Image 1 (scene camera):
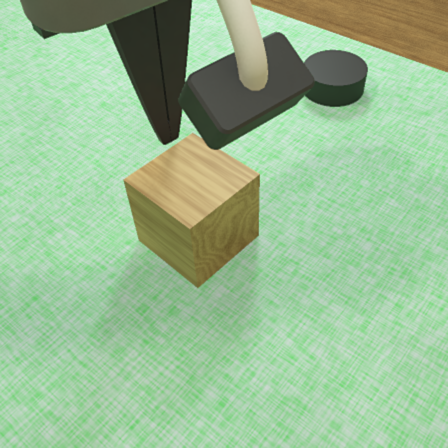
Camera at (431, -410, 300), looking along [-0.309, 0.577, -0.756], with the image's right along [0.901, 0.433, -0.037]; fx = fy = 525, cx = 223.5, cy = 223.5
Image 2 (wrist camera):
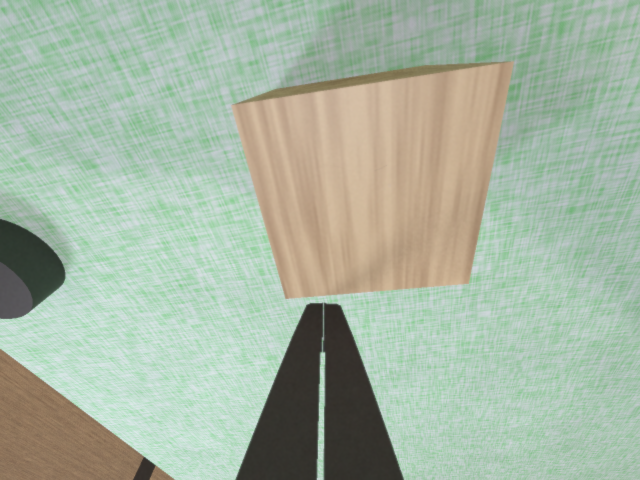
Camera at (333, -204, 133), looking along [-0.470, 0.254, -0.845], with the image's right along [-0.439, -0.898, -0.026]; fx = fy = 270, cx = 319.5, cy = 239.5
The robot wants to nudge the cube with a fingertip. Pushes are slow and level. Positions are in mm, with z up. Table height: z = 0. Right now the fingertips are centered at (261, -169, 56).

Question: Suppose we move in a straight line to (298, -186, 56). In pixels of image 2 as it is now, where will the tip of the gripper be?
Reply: (323, 216)

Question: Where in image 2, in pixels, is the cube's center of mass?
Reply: (359, 174)

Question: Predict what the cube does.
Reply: It slides, and turns clockwise by about 20° (seen from above).
